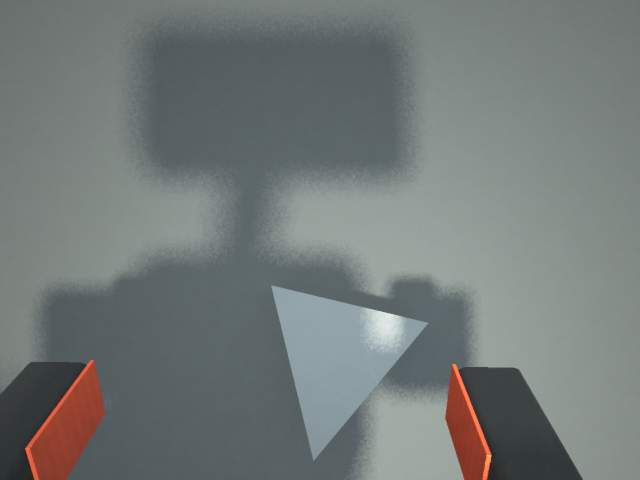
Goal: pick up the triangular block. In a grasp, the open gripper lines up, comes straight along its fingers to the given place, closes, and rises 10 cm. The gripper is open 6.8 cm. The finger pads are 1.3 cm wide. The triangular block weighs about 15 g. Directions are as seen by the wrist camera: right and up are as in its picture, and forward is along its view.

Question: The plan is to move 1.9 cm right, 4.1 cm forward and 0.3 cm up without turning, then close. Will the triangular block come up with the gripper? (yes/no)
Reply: no

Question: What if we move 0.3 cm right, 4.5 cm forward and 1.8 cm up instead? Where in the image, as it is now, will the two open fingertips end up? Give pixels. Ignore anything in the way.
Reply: [181, 278] and [417, 281]

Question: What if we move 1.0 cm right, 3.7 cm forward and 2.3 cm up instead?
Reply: [200, 259] and [450, 262]
